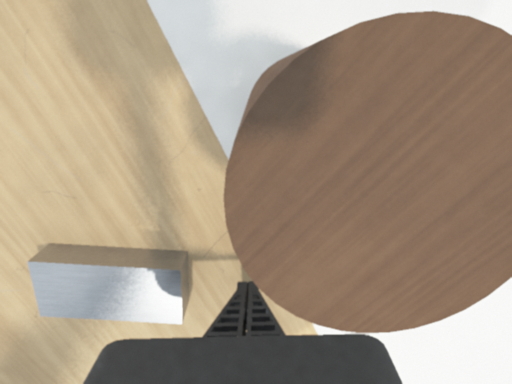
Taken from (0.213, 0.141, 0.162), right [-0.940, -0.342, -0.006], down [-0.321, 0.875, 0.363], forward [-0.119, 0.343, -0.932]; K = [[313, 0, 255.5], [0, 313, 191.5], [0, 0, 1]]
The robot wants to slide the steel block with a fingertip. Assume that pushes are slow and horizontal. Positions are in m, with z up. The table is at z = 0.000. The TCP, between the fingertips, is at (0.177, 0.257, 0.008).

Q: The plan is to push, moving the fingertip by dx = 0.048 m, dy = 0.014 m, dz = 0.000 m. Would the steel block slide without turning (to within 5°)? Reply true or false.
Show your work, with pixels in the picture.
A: The push goes from (248, 289) to (165, 284).
In the picture, it goes mostly left.
The center of mass is at (115, 283).
The push's line passes through the center of mass.
Pushing left, through the center of mass, slides it with almost no turn.
Answer: true

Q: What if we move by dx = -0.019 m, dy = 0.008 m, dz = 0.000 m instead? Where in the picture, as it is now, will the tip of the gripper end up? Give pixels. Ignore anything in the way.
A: (273, 308)
